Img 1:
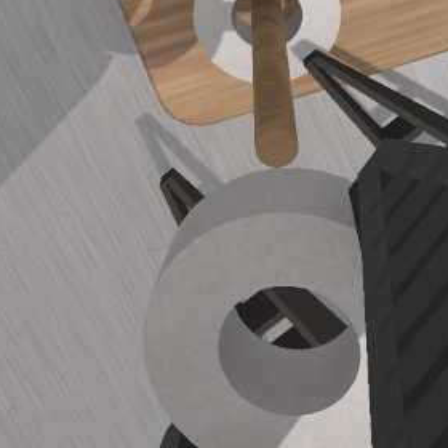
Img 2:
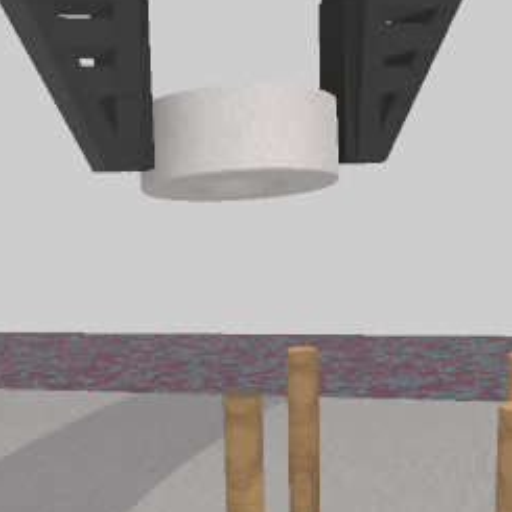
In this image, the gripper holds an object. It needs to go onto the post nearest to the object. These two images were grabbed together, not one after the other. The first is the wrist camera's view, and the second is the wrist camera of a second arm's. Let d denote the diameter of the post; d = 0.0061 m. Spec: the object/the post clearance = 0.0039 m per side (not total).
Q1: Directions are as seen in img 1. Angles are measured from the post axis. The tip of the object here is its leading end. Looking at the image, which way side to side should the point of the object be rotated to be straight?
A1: Left
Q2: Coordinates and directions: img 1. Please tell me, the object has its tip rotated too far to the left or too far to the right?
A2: Too far to the right.
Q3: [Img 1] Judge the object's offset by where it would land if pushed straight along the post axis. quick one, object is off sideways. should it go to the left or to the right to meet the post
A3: to the left
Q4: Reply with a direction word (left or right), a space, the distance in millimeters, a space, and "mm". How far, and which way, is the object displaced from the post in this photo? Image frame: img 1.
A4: right 1 mm
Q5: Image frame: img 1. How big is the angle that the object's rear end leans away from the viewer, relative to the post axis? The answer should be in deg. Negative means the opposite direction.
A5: -7
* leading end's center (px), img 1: [294, 291]
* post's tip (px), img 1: [276, 148]
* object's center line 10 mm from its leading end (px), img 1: [289, 344]
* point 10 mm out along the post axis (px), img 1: [279, 185]
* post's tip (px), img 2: [242, 394]
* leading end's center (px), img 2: [239, 187]
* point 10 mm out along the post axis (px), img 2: [241, 330]
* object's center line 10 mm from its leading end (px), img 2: [236, 117]
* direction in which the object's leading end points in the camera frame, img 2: [0.05, 1.00, 0.07]
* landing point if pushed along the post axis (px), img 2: [244, 396]
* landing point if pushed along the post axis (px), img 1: [282, 152]
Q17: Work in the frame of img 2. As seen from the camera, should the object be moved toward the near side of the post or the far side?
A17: far
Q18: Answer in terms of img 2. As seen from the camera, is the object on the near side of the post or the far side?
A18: near
